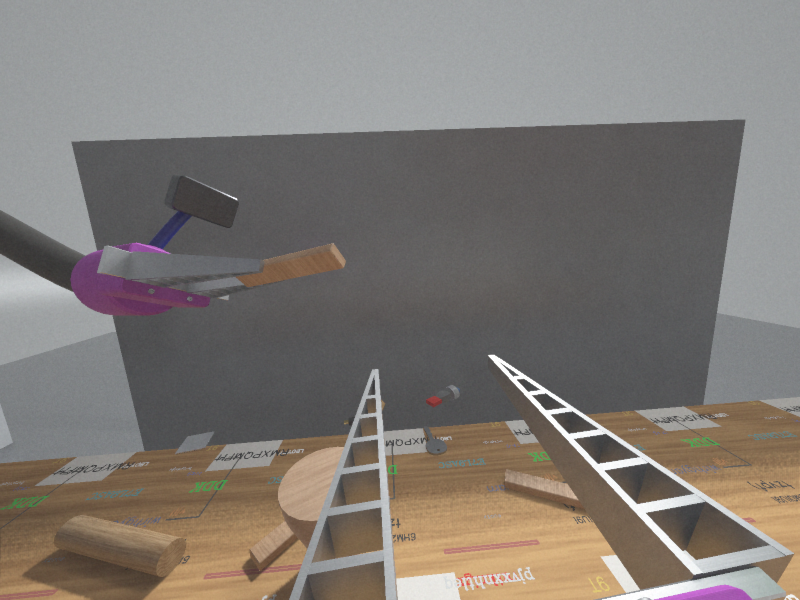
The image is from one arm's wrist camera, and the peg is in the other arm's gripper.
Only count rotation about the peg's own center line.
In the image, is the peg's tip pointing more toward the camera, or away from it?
Toward
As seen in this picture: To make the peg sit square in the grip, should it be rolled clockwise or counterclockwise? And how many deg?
25° counterclockwise
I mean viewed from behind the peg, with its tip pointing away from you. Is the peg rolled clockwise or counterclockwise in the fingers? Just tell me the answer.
Counterclockwise
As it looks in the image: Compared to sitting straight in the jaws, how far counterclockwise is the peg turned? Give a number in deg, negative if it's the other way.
-25
